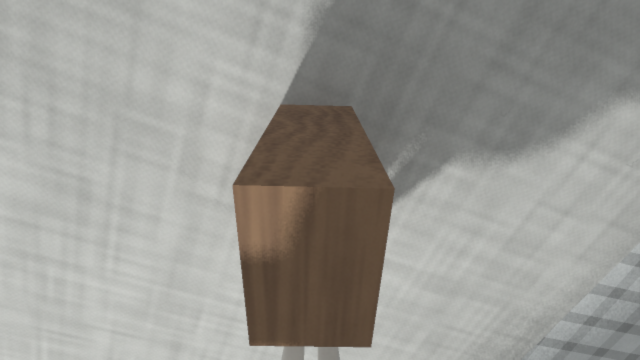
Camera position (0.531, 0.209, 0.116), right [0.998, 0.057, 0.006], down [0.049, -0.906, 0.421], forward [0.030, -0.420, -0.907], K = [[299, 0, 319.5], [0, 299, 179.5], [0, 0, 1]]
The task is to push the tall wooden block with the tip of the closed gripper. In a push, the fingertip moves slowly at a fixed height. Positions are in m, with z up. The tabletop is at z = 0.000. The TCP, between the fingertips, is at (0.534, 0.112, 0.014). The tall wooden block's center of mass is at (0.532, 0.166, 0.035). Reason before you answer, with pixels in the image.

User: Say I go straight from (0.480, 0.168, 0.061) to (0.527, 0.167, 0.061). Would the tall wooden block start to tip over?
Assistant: Center of mass: (314, 194)
Path: (76, 229) to (289, 244)
The push is 0.061 m up, and the edge of the base is 0.014 m past the center of mass.
Tipping takes table friction over about 0.2, and most tables have more.
Answer: Yes
